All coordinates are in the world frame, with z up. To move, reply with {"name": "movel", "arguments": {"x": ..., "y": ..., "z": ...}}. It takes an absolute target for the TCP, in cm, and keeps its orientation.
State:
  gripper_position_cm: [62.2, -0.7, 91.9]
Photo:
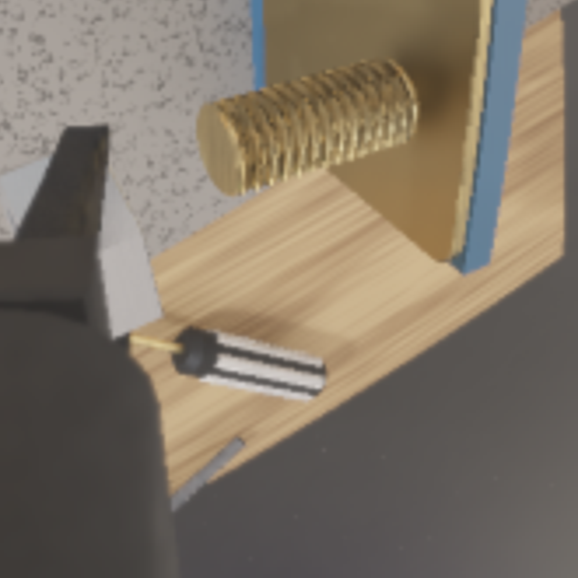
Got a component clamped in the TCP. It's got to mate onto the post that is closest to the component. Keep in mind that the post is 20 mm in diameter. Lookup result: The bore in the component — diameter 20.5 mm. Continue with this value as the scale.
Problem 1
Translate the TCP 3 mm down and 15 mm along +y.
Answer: {"name": "movel", "arguments": {"x": 62.2, "y": 0.8, "z": 91.6}}
